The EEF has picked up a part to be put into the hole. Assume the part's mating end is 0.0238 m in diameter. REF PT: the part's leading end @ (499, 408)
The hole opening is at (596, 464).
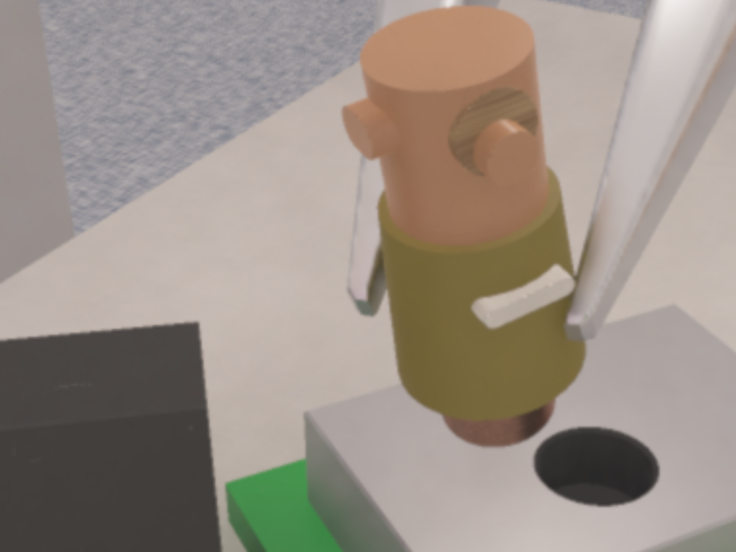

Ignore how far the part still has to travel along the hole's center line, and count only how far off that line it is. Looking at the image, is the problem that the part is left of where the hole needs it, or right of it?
It's left of it.

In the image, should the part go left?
No

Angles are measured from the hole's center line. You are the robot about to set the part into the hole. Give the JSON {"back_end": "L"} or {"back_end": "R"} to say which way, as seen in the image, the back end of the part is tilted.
{"back_end": "L"}

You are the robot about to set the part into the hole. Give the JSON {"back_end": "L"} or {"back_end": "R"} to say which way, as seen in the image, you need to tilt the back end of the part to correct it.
{"back_end": "R"}

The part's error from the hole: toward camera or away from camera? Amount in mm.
Away from camera, 4.3 mm.

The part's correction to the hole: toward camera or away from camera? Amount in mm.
Toward camera, 4.3 mm.

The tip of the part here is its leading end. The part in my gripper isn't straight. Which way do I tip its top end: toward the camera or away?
Away from the camera.

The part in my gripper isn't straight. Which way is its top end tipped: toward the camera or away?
Toward the camera.

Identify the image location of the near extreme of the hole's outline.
(595, 503)

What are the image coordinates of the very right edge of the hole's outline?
(655, 469)

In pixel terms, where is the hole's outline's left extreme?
(537, 460)

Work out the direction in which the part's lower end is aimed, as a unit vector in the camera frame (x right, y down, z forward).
[0.11, 0.76, 0.64]

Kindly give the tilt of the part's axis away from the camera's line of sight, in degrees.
47

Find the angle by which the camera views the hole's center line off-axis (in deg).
51

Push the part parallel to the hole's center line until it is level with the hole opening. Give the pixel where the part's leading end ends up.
(497, 444)
